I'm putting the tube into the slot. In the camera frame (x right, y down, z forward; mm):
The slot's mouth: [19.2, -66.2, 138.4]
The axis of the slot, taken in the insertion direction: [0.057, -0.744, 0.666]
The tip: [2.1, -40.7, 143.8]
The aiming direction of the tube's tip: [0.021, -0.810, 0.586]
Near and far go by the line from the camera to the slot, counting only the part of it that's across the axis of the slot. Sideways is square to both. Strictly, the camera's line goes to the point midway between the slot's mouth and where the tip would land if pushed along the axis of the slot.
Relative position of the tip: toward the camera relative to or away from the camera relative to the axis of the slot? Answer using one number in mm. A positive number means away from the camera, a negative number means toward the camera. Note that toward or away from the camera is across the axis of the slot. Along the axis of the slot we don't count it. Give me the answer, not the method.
20.3
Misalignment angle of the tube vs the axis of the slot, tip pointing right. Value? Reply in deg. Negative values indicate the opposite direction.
-2
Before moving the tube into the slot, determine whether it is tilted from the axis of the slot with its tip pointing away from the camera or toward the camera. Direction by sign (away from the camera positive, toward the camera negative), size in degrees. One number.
-6
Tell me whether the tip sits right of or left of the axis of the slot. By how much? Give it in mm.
17.2 mm left
